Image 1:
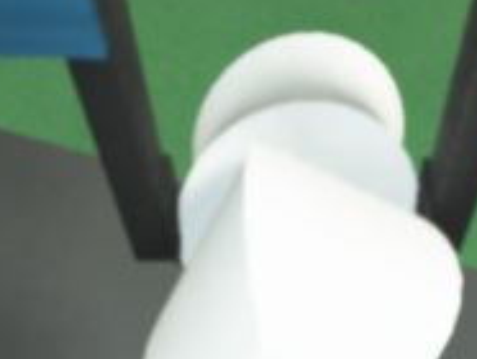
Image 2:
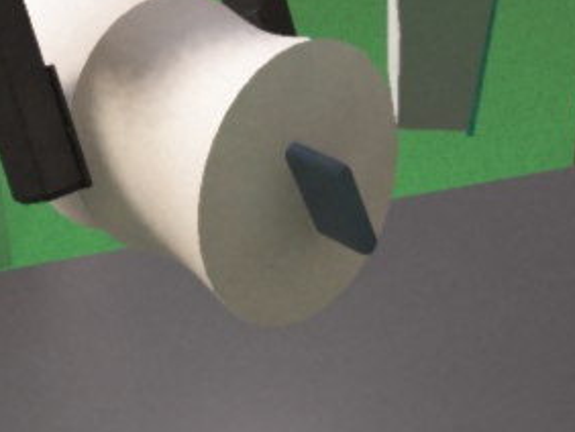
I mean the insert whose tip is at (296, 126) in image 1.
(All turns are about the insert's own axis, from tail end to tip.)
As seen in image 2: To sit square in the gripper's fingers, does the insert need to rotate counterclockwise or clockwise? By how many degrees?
27.2 deg clockwise
